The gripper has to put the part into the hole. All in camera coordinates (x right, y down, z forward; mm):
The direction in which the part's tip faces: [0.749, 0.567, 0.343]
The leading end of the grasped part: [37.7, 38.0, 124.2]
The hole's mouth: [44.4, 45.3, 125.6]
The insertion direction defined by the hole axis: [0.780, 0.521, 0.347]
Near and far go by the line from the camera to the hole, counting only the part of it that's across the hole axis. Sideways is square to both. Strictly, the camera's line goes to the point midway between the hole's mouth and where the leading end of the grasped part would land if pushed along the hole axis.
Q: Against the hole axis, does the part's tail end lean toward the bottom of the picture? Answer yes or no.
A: no
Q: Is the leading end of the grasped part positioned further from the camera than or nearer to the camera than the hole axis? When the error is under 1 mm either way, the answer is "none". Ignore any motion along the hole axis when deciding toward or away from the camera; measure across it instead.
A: further
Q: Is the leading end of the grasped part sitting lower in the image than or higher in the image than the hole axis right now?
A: higher
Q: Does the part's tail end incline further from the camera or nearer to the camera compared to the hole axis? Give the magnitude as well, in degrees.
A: 0°
